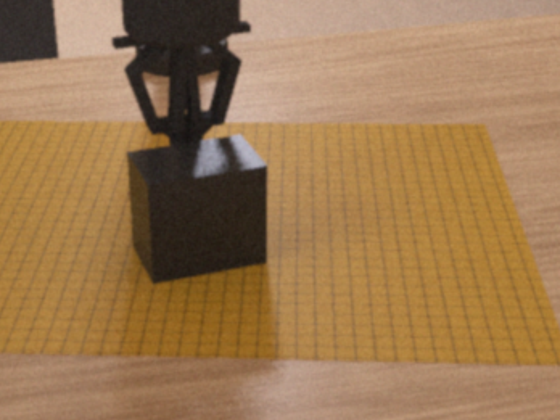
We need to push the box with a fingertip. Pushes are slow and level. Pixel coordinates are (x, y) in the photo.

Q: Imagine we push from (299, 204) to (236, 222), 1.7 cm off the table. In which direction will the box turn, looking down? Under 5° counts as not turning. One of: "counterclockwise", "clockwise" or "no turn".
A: no turn
